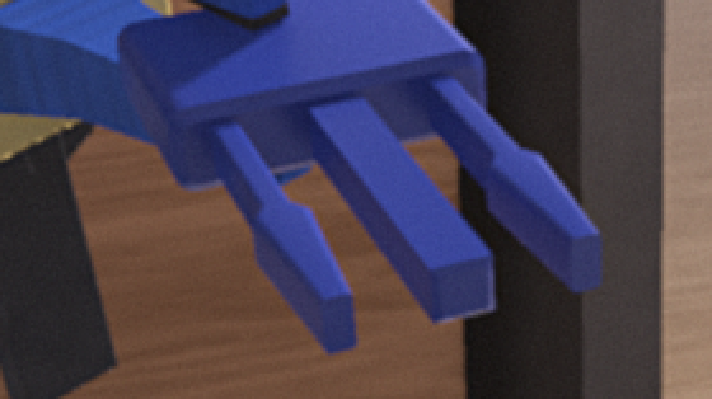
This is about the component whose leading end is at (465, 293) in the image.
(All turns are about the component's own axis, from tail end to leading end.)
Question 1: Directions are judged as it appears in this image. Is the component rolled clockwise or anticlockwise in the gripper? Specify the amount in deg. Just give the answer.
Clockwise, 4°
